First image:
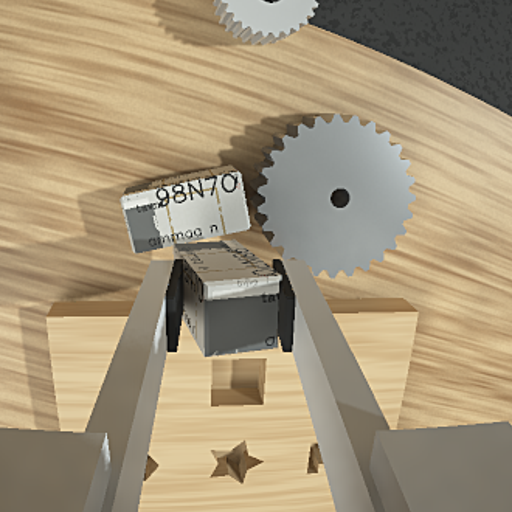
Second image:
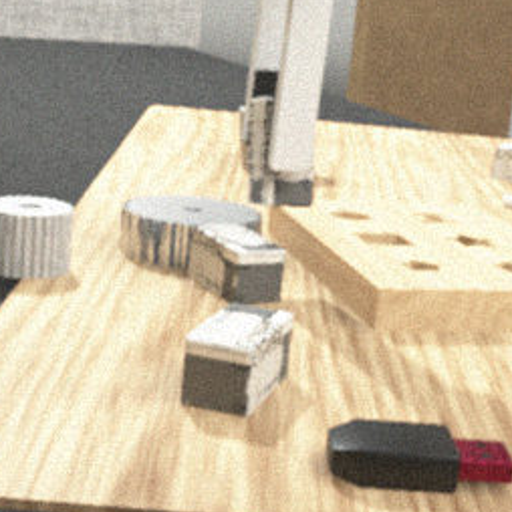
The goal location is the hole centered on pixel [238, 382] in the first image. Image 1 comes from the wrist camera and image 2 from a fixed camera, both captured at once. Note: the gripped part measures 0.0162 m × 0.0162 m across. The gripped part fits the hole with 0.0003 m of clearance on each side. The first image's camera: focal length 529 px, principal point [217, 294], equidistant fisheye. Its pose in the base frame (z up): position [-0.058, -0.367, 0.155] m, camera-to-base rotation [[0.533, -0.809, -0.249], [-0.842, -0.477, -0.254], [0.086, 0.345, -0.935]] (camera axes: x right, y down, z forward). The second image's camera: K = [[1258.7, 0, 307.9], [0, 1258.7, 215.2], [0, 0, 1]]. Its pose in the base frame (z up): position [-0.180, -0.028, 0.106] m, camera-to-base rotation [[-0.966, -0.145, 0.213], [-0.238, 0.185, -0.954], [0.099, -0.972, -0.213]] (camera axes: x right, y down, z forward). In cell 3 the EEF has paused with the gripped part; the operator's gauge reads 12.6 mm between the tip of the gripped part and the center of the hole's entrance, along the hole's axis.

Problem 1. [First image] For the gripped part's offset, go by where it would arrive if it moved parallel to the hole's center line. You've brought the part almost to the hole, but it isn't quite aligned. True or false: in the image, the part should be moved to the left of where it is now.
False
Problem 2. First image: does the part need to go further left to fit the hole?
no
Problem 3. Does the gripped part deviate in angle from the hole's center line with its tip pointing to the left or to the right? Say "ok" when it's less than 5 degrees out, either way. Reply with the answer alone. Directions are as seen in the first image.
left
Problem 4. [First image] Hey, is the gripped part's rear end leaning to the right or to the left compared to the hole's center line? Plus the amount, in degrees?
10 degrees right
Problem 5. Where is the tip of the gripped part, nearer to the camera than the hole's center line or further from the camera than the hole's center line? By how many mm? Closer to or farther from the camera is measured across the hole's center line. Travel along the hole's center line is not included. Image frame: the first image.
41.9 mm nearer
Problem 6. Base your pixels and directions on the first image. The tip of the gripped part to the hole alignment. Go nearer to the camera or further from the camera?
further
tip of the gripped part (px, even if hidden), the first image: [204, 271]
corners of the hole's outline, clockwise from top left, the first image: [211, 359], [266, 358], [263, 404], [210, 406]
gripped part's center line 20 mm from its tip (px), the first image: [226, 297]
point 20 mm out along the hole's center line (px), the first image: [247, 418]
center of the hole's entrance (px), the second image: [382, 239]
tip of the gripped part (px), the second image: [279, 205]
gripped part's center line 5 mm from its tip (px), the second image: [279, 189]
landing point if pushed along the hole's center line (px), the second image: [275, 245]
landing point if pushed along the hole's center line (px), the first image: [201, 258]
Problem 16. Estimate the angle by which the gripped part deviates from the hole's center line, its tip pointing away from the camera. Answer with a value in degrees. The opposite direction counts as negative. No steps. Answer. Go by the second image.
-10
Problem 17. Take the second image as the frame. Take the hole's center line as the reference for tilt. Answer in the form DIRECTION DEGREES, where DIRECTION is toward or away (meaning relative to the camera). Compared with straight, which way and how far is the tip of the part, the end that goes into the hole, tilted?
toward 10
